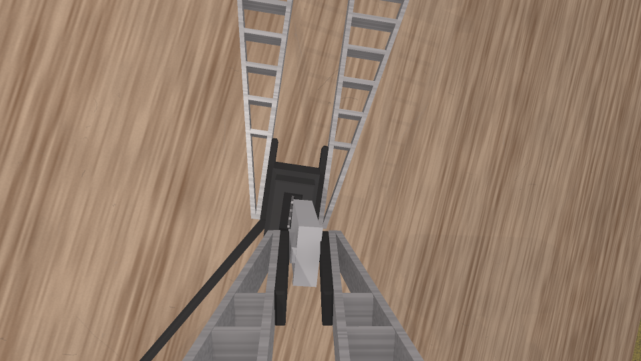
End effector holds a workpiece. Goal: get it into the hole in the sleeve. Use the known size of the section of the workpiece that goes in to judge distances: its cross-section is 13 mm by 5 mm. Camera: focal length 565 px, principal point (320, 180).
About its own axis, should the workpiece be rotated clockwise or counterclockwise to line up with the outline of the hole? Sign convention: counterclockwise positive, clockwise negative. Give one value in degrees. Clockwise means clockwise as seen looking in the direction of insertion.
-3

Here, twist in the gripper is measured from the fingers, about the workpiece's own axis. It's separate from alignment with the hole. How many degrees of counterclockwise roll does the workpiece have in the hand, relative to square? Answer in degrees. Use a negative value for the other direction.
-5

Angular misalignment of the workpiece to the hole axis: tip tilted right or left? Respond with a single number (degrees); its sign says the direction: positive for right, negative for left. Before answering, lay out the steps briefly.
Tip at (300, 222)
20 mm back along its center line: (305, 248)
If it were straight, that would be at (299, 242)
The difference has a component of 6.2 px right
At about 4.2 px/mm, that's 6.2 / 4.2 = 1.5 mm
Its back end leans asin(1.5 / 20) = 4° that way, so its tip points left
Final answer: -4

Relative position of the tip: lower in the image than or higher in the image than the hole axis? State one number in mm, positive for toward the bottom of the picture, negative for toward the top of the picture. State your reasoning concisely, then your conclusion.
Tip at (300, 222), hole at (290, 215)
Gap along the axis ≈ 14.3 mm
Pushed straight in, it lands at (300, 211)
Its miss has a component of 4.3 px toward the top of the picture
Scale that way ≈ 3.28 px/mm
Offset = 4.3 / 3.28 = 1.3 mm
Final answer: -1.3

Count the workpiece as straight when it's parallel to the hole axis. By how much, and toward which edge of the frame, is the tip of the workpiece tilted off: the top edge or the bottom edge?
4° toward the top edge

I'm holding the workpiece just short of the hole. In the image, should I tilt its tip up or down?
Down

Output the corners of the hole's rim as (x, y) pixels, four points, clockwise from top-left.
(284, 192), (302, 194), (296, 238), (277, 236)

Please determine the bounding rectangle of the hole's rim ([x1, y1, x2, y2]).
[277, 192, 302, 238]

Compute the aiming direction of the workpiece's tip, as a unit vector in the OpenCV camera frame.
[-0.10, -0.24, 0.97]
